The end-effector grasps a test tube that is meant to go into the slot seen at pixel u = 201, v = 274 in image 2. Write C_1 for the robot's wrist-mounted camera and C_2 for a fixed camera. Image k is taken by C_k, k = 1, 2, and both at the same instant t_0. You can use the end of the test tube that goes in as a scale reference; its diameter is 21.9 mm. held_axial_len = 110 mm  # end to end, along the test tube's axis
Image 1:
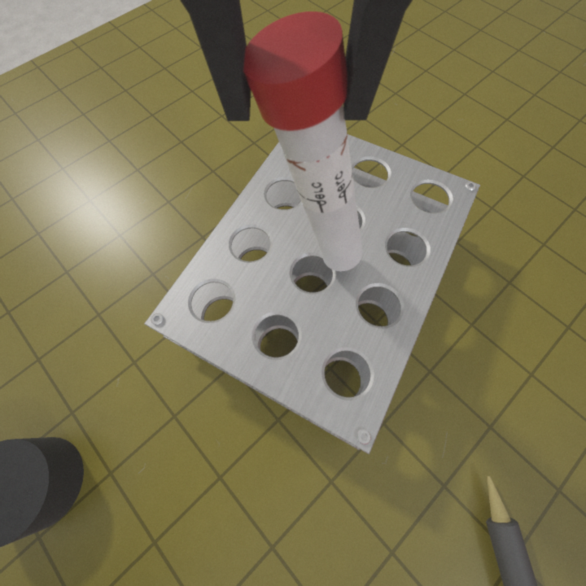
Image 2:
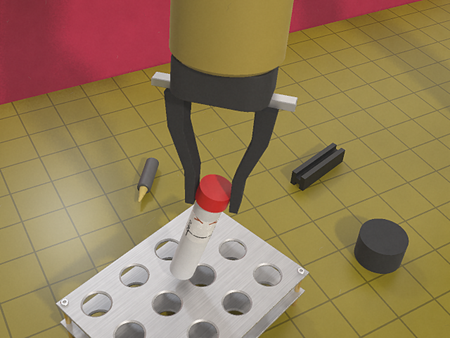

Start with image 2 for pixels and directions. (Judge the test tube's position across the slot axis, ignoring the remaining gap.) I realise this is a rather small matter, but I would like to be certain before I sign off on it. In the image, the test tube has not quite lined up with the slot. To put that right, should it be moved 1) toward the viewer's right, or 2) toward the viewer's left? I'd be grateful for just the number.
1
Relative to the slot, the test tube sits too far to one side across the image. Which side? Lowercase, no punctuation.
left
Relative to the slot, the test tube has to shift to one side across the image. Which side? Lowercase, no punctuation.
right
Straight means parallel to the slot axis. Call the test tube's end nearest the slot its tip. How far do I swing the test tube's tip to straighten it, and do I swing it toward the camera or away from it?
4°, toward the camera
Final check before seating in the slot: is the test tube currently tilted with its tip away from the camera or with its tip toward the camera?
It is tilted with its tip 4° away from the camera.
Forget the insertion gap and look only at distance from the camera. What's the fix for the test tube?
Move it away from the camera.
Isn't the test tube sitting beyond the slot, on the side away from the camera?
No
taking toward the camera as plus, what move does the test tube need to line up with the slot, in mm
-2 mm
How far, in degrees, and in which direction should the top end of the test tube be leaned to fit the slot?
14° to the left
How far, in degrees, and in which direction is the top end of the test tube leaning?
14° to the right
